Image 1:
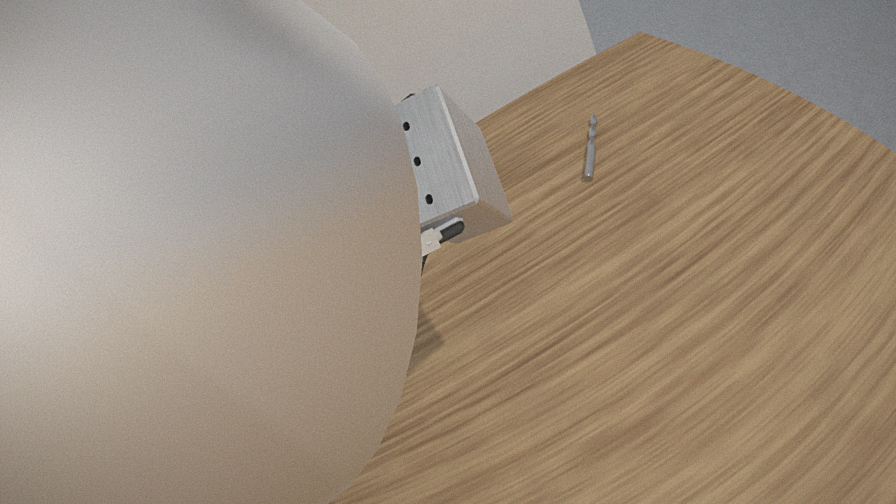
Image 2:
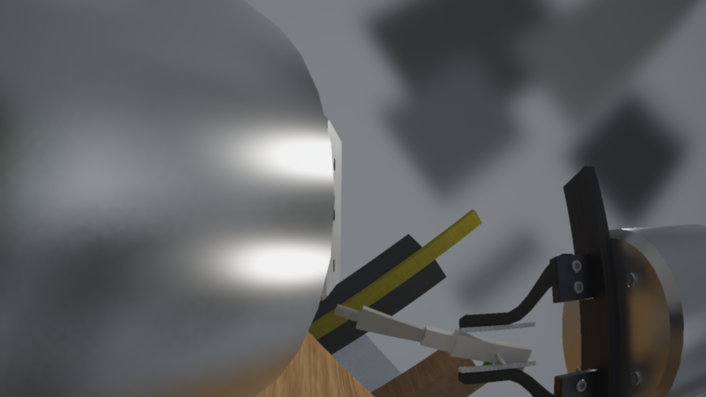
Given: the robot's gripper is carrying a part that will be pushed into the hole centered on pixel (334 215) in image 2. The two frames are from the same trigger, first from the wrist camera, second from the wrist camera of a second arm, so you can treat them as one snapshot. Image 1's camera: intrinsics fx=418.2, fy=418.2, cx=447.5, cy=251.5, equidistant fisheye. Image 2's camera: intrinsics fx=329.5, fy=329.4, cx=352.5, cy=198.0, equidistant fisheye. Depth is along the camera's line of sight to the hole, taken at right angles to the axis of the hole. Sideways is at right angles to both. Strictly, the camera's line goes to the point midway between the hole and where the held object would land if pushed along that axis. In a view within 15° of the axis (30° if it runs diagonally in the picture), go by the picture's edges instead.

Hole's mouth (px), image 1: [417, 161]
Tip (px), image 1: [438, 235]
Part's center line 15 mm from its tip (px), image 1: [426, 243]
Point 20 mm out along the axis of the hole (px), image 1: [391, 147]
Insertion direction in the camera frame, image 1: [0.38, 0.06, 0.92]
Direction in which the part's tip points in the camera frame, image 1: [0.24, -0.21, 0.95]
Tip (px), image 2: [335, 309]
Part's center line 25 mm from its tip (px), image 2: [408, 331]
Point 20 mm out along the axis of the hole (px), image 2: [396, 215]
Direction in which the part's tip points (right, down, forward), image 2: [-0.95, -0.30, 0.08]
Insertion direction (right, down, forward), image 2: [-1.00, 0.00, 0.10]
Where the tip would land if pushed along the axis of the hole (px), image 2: [333, 309]
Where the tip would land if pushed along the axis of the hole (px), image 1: [439, 235]
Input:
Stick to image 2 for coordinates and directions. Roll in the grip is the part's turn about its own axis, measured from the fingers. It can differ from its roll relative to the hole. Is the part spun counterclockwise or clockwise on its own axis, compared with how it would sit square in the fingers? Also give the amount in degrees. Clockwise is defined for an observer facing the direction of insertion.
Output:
22.2° counterclockwise
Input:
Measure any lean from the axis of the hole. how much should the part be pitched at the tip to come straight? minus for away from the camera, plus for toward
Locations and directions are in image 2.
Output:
-4.3°
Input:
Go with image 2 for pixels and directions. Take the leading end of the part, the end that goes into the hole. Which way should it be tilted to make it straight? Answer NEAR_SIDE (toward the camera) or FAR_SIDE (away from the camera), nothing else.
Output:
FAR_SIDE
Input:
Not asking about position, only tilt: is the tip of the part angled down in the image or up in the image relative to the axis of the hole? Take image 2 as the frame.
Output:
Up
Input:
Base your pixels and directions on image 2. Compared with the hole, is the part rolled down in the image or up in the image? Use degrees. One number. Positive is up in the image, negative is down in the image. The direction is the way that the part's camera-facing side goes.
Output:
-2.5
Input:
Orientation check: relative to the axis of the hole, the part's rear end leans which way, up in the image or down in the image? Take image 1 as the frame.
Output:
Down
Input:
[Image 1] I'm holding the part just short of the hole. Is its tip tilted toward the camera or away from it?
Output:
Away from the camera.
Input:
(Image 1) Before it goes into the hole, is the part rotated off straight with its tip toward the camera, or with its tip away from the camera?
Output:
It's rotated with its tip away from the camera.
